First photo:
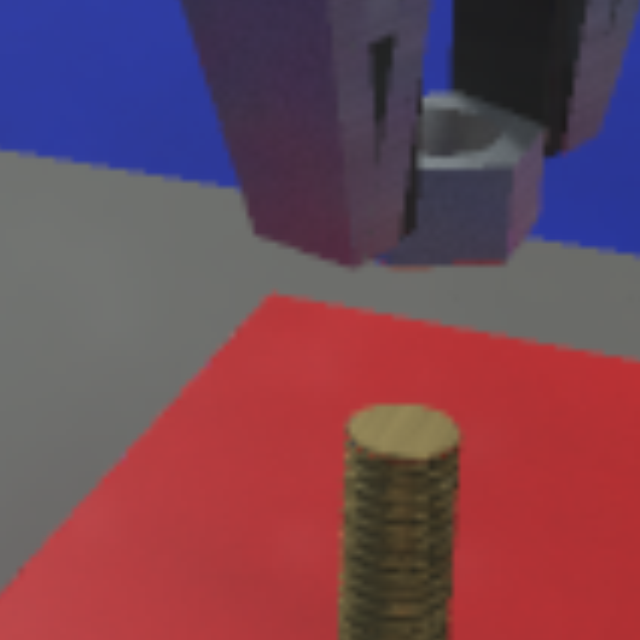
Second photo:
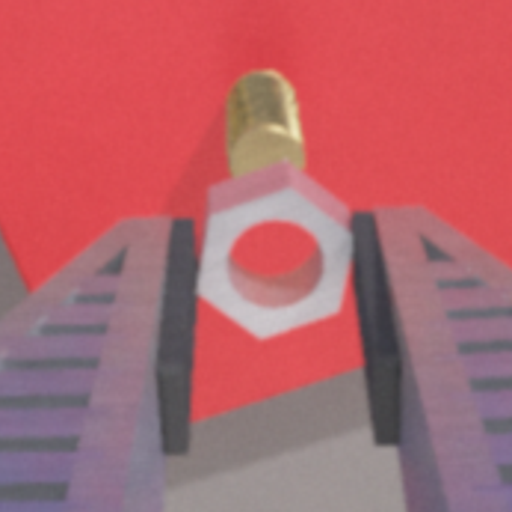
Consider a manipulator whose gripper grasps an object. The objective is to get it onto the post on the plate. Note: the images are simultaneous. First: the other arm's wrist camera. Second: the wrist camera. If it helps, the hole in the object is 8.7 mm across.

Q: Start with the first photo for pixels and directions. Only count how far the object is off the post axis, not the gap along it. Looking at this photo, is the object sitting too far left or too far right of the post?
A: It's sitting too far right.
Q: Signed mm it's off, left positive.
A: -0.8 mm
